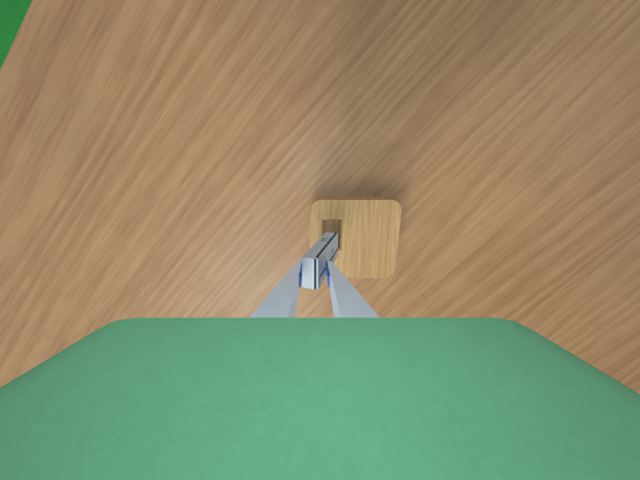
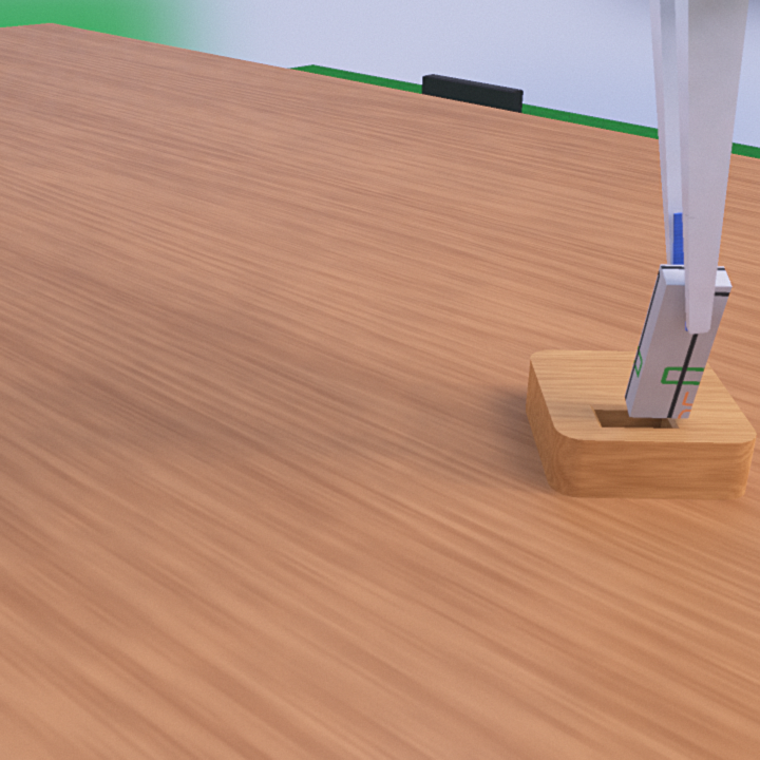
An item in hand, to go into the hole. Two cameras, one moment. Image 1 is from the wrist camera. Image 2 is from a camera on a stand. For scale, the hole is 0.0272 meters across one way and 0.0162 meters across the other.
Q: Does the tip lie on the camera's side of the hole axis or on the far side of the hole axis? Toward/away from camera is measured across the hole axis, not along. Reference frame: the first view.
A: Far side
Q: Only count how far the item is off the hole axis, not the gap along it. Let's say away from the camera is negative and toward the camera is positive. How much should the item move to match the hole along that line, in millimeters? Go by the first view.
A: +8 mm
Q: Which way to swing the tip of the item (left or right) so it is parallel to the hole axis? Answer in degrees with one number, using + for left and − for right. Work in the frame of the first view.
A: 17
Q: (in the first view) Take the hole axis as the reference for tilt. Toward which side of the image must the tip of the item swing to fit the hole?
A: Left
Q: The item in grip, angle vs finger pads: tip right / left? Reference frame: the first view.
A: Right
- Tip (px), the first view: (331, 244)
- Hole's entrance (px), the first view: (331, 234)
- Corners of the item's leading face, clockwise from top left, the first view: (325, 232), (338, 233), (337, 256), (325, 255)
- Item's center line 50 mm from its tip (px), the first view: (315, 265)
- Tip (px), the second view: (655, 407)
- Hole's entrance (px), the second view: (633, 416)
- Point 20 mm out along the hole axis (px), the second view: (640, 368)
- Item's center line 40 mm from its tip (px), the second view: (680, 327)
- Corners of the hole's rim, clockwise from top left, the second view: (594, 406), (663, 407), (674, 426), (603, 425)
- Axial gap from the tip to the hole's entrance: 4 mm
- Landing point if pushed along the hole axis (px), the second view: (654, 416)
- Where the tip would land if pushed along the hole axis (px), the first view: (331, 243)
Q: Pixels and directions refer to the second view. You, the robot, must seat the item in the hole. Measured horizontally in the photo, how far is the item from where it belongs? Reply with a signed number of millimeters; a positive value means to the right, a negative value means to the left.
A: +8 mm
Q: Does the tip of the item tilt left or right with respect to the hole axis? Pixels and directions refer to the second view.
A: Left
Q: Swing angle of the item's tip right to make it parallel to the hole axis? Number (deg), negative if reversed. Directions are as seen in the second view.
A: 6
